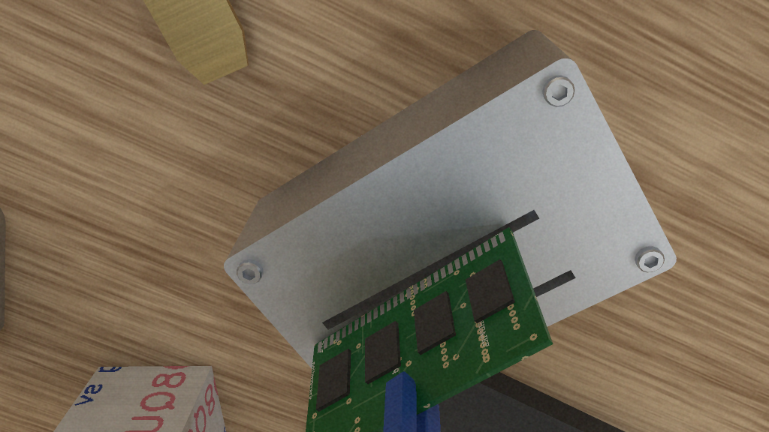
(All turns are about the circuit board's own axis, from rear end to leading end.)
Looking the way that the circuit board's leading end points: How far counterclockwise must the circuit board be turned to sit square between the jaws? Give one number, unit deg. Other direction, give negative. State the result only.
5
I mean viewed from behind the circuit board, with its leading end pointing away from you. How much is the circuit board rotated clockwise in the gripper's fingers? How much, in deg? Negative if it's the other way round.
5
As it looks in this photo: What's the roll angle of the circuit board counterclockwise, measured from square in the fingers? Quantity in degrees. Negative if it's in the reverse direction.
-5
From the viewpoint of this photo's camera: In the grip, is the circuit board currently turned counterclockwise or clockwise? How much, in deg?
clockwise, 5°
